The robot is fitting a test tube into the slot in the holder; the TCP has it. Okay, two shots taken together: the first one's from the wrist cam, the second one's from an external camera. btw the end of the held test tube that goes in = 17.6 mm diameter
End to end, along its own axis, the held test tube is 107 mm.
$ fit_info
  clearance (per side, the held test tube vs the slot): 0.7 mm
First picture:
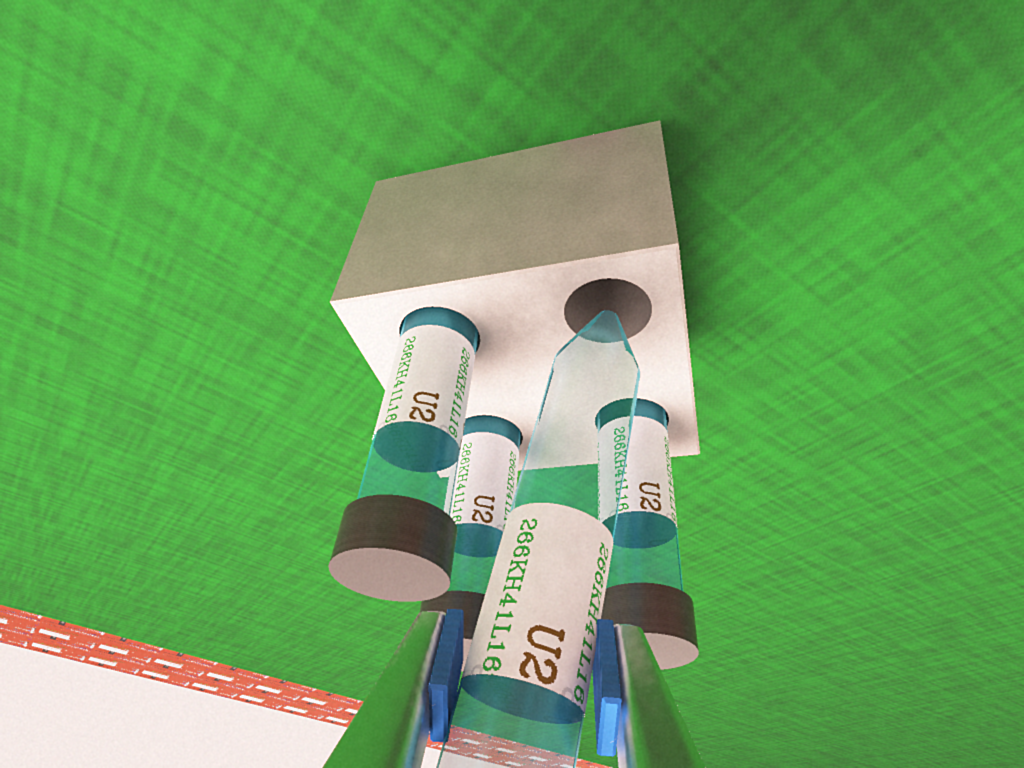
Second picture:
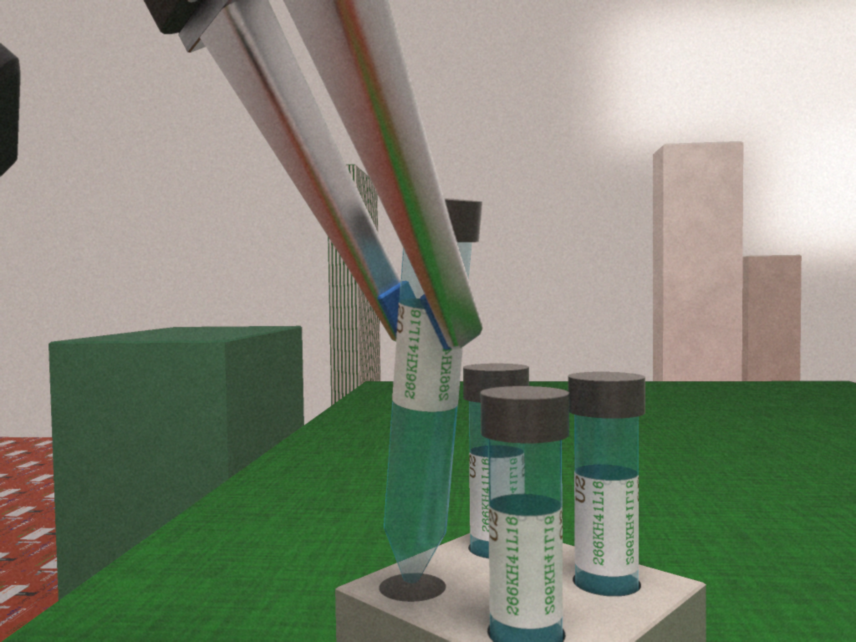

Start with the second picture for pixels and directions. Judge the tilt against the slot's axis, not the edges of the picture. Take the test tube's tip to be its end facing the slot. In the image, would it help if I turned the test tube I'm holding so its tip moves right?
Yes
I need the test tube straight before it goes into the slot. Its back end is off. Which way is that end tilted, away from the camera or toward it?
Toward the camera.
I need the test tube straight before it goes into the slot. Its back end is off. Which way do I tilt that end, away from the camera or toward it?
Away from the camera.
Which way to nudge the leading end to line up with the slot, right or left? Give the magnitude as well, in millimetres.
Right, 0.4 mm
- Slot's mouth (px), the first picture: [607, 312]
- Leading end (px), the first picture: [608, 318]
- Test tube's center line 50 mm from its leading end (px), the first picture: [562, 518]
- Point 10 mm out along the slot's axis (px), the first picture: [608, 344]
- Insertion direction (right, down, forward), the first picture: [0.07, -0.75, 0.65]
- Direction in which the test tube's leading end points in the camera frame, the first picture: [0.24, -0.73, 0.64]
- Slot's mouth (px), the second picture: [412, 586]
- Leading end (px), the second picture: [411, 579]
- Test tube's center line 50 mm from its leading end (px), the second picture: [424, 410]
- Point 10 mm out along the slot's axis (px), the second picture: [412, 552]
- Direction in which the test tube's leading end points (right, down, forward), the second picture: [-0.08, 0.98, 0.19]
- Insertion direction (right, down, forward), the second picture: [0.01, 1.00, 0.05]
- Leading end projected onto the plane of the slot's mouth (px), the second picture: [411, 587]
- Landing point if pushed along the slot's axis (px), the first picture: [607, 310]
